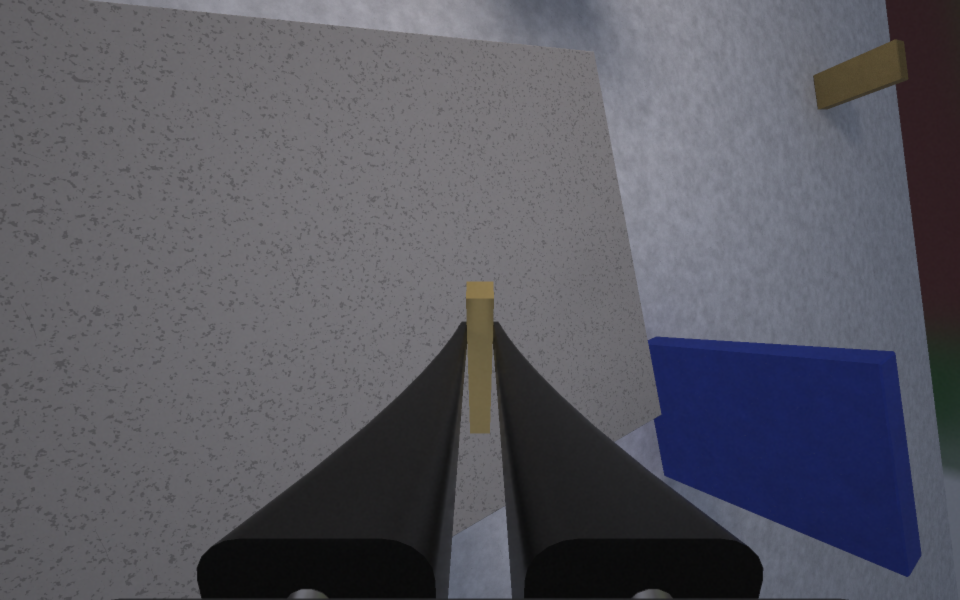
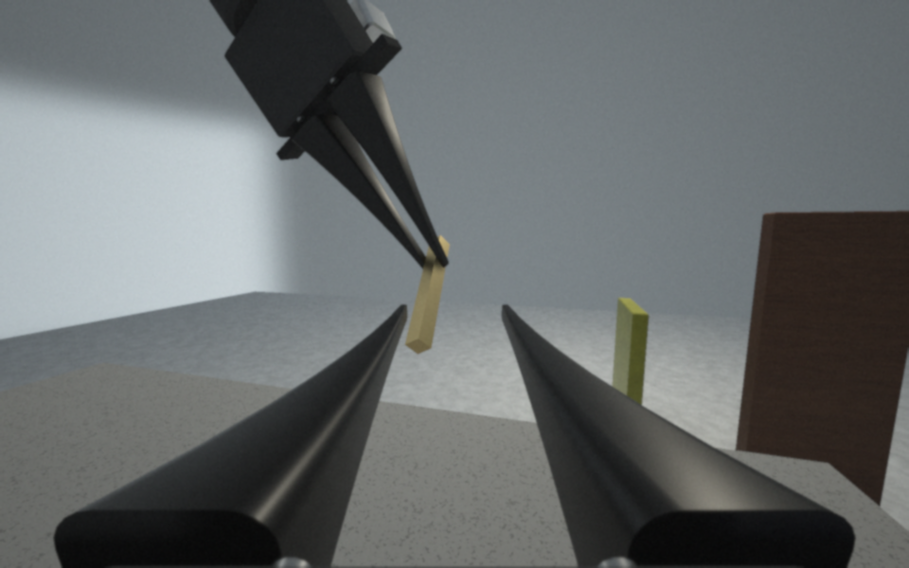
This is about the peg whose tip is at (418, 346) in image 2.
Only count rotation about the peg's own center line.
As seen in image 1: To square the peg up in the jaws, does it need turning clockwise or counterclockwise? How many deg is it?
0°
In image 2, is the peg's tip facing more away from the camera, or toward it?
Toward
